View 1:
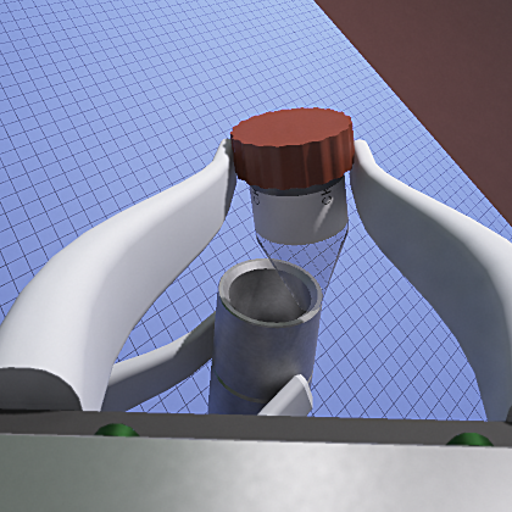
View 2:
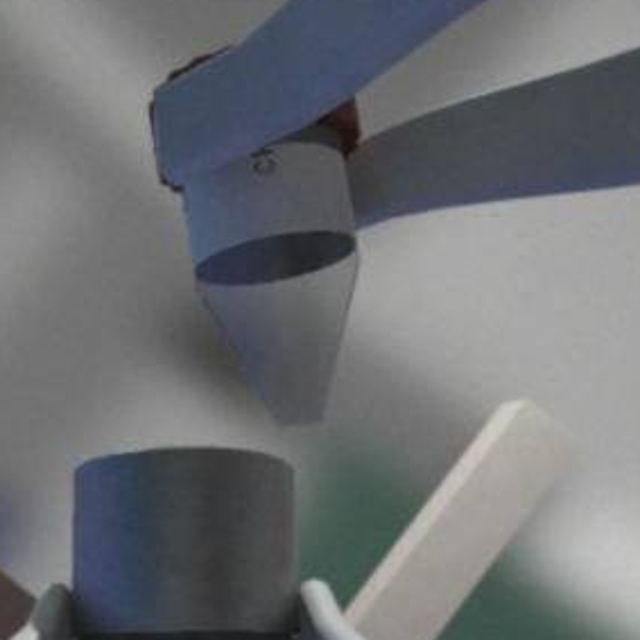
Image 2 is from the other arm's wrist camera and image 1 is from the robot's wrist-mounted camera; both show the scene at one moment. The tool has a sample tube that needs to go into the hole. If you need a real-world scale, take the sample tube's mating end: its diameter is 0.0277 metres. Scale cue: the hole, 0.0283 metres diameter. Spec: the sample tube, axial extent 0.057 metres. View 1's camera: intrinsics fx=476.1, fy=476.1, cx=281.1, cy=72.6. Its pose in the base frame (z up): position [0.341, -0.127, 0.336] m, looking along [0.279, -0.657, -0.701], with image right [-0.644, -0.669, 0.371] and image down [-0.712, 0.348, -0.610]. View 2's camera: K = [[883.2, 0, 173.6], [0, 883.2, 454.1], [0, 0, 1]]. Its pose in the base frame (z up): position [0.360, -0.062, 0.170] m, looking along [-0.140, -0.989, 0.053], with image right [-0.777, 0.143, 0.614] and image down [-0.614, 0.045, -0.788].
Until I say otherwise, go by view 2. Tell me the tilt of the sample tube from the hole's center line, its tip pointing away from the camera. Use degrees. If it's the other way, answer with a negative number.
+10
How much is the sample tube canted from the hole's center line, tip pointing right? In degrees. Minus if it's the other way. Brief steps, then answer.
Tip at [301, 425]
30 mm back along its center line: [273, 250]
If it were straight, that would be at [294, 258]
The difference has a component of 22.3 px left
At about 5.89 px/mm, that's 22.3 / 5.89 = 3.8 mm
Its tail end leans asin(3.8 / 30) = 7° that way, so its tip points right
So: +7
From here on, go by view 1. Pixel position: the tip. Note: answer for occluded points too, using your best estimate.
[310, 303]
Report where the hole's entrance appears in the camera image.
[270, 288]
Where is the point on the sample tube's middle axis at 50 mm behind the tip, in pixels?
[293, 149]
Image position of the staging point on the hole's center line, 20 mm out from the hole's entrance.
[276, 235]
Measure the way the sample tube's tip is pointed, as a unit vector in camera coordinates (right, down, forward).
[0.11, 0.98, 0.19]
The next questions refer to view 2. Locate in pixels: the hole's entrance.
[183, 472]
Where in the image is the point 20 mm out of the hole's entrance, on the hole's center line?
[182, 356]
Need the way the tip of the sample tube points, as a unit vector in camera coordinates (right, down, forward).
[0.15, 0.99, -0.08]
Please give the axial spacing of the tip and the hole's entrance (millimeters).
7.5 mm
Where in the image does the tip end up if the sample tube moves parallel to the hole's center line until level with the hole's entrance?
[303, 469]
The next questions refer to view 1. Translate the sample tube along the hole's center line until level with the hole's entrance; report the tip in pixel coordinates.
[307, 324]
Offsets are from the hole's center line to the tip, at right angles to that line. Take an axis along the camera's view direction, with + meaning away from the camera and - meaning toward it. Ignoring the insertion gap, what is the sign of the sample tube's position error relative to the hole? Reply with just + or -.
-
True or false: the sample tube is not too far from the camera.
True
